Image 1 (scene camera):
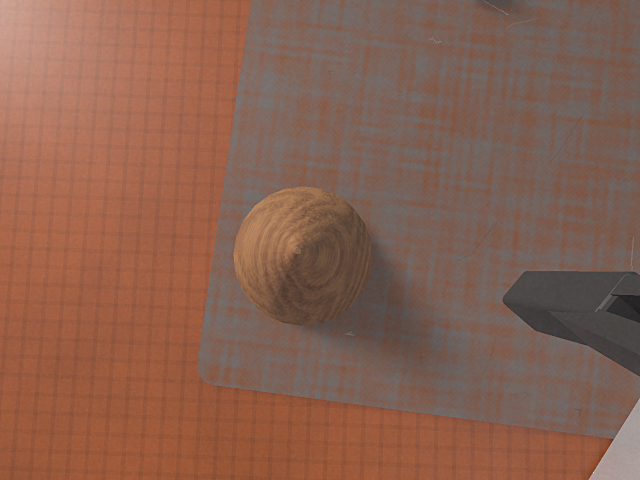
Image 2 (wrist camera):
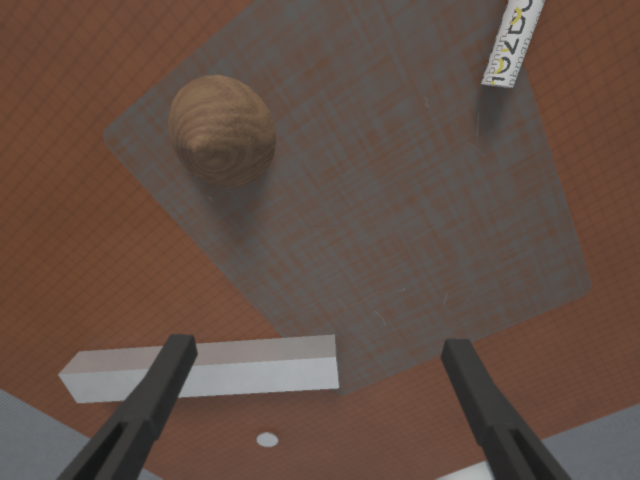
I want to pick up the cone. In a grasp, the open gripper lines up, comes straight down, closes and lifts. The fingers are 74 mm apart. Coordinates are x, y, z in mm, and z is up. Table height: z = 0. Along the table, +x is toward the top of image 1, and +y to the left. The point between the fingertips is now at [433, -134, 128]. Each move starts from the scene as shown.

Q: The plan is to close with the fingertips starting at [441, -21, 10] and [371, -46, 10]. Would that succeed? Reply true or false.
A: false

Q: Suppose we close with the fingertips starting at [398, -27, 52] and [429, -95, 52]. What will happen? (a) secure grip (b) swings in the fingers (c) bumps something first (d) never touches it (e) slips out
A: d
